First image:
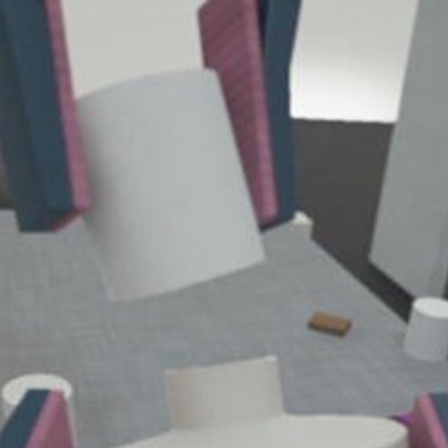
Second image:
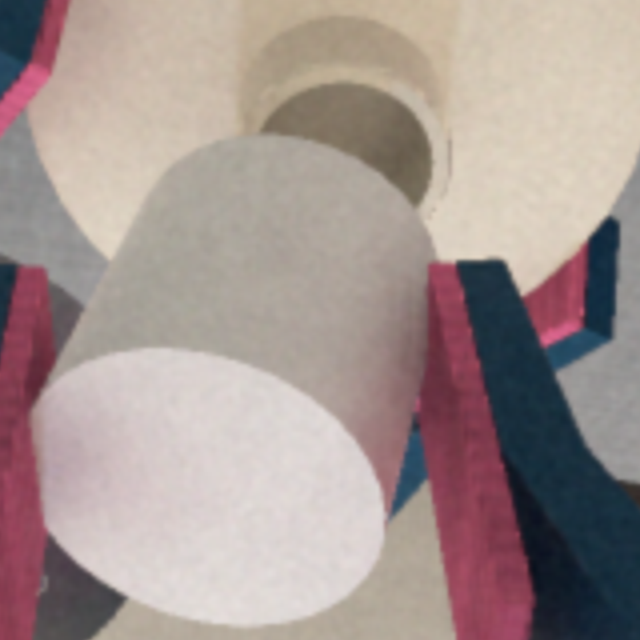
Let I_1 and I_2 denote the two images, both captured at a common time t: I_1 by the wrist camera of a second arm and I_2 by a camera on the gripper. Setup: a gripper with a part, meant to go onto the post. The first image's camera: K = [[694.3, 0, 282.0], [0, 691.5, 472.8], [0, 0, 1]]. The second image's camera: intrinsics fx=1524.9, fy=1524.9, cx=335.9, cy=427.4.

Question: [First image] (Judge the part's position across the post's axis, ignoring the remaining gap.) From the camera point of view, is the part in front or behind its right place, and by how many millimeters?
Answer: In front, 4.6 mm
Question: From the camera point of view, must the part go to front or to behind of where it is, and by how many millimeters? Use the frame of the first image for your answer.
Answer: To behind, 4.6 mm
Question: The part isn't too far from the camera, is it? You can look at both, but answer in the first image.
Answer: No, it isn't.
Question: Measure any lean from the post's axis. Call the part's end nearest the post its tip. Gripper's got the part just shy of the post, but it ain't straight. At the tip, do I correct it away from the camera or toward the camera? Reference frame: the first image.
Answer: Toward
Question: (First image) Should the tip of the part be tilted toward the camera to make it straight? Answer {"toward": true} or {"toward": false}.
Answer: {"toward": true}
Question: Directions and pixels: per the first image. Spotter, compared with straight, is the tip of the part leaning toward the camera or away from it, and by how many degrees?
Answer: Away from the camera, 9°
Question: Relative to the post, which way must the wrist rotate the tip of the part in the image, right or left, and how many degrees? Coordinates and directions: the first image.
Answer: Left, 8 degrees
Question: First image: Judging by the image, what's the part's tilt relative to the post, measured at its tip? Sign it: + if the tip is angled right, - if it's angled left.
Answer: 8°
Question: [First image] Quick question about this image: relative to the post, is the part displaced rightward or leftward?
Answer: It's displaced leftward.
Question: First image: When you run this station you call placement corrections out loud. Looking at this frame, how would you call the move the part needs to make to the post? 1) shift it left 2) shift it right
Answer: 2
